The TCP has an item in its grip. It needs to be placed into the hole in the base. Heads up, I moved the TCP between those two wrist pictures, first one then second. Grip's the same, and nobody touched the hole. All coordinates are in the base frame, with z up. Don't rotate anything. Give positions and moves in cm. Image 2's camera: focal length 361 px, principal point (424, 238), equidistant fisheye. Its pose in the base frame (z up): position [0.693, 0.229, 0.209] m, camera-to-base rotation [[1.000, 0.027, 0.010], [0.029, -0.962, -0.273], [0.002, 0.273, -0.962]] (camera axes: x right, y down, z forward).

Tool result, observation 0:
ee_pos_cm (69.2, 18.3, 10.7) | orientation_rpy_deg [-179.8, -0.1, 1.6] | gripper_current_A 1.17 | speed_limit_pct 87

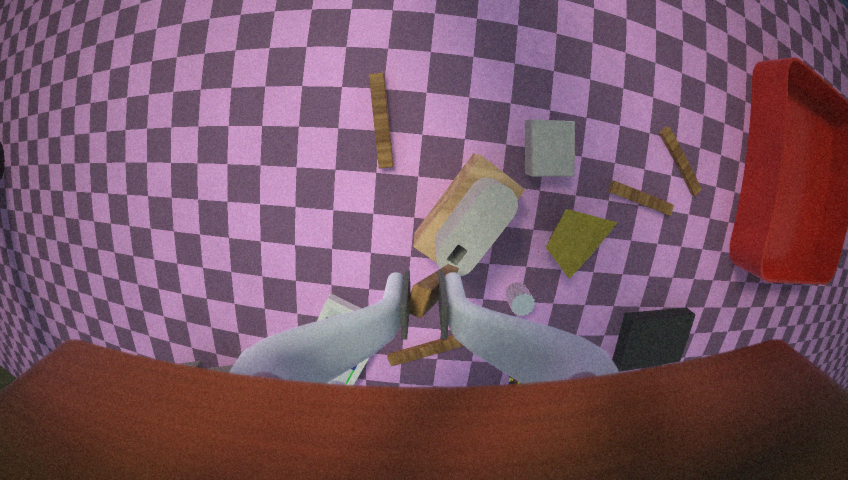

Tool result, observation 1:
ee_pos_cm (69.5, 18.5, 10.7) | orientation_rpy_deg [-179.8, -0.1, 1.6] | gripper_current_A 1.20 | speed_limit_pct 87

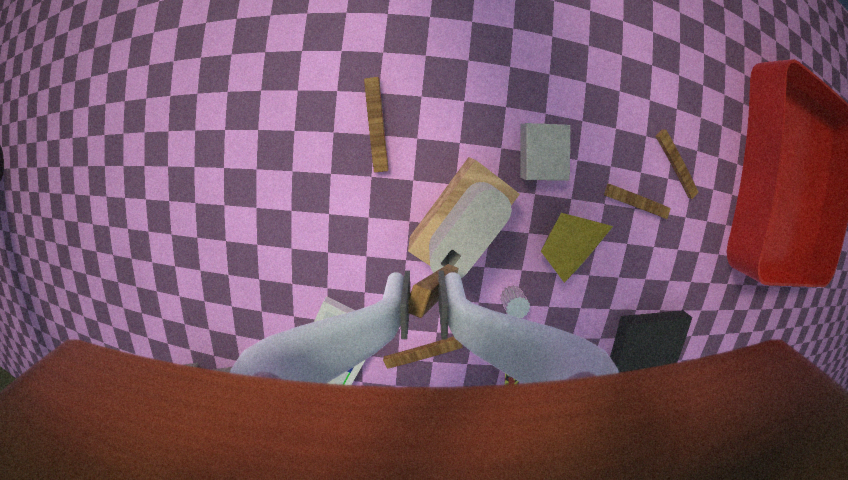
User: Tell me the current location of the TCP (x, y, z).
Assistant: (69.5, 18.5, 10.7)
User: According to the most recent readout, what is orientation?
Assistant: [-179.8, -0.1, 1.6]
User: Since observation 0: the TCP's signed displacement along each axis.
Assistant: (0.3, 0.2, 0.0)
